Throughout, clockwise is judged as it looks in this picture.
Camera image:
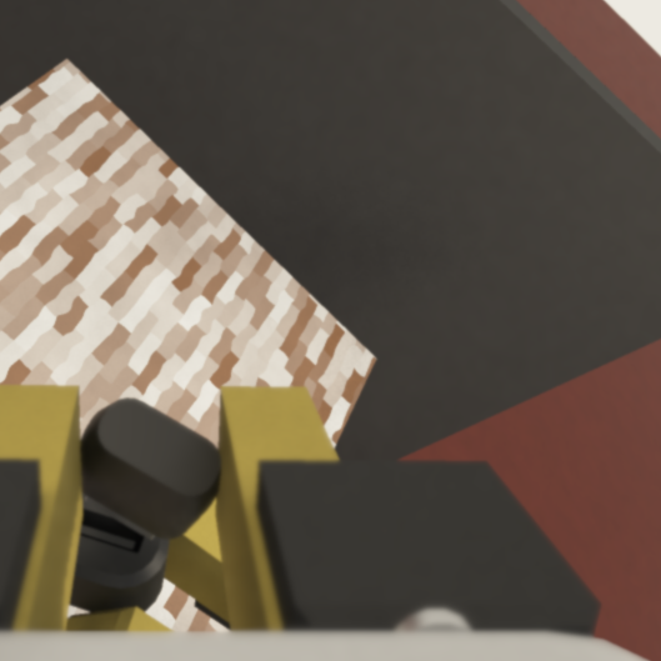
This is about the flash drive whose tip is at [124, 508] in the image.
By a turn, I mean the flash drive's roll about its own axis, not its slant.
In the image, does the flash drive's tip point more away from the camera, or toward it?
away
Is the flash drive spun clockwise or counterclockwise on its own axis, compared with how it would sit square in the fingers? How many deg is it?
clockwise, 29°
